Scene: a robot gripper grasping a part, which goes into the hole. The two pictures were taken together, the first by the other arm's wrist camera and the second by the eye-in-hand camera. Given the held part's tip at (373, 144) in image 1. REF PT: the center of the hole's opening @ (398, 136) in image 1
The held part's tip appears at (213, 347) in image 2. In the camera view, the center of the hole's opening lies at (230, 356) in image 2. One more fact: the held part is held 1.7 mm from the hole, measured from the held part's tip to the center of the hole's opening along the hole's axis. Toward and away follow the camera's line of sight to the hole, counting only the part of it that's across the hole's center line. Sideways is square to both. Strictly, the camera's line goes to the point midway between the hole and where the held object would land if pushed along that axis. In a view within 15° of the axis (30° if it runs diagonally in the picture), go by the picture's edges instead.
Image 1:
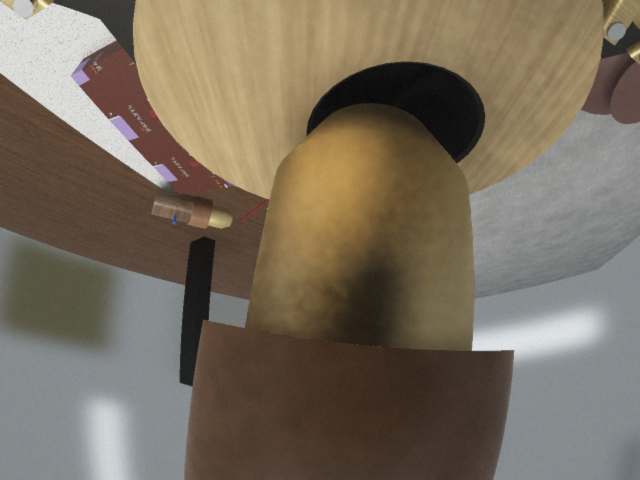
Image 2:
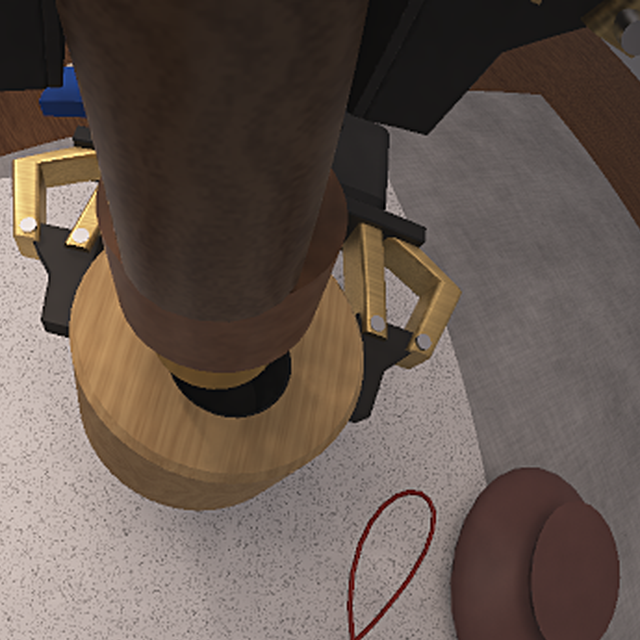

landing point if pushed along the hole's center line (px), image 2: (211, 351)
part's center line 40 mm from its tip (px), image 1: (343, 439)

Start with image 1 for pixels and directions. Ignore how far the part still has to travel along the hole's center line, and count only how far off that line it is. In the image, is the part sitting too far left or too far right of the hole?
Left

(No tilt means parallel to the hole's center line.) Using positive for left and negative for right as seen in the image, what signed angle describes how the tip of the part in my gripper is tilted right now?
-8°

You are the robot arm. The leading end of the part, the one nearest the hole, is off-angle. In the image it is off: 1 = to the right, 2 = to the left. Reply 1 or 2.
1
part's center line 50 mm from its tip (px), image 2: (222, 195)
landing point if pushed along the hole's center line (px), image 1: (371, 135)
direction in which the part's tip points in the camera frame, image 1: [0.14, -0.93, 0.33]
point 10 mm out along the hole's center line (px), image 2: (240, 336)
